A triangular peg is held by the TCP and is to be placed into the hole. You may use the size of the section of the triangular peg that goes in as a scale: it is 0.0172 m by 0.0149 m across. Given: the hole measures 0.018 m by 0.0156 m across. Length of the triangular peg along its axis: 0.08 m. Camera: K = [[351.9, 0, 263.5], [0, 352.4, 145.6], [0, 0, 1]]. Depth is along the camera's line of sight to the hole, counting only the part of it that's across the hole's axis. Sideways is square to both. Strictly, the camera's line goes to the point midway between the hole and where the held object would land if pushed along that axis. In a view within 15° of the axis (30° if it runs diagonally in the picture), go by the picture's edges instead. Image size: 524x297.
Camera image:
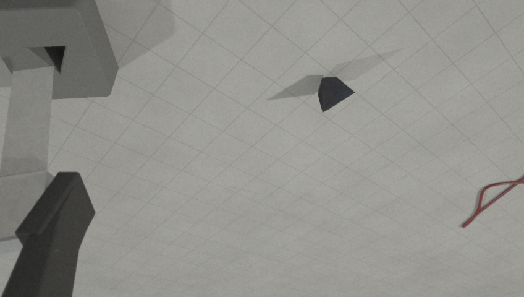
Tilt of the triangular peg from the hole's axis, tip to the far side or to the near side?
near side
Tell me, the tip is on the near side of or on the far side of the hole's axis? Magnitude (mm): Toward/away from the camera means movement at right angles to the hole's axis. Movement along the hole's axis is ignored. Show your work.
Tip at (39, 74), hole at (50, 56)
Gap along the axis ≈ 16.0 mm
Pushed straight in, it lands at (50, 55)
Its miss has a component of 1.4 px to the near side
Scale that way ≈ 1.55 px/mm
Offset = 1.4 / 1.55 = 0.9 mm
Answer: near side, 0.9 mm
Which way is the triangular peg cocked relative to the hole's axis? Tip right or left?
left
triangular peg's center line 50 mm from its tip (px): (30, 172)
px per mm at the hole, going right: 2.4
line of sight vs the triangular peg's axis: 51°
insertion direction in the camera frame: [-0.09, -0.73, 0.67]
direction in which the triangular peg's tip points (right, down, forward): [-0.21, -0.87, 0.44]
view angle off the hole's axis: 40°
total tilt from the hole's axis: 17°
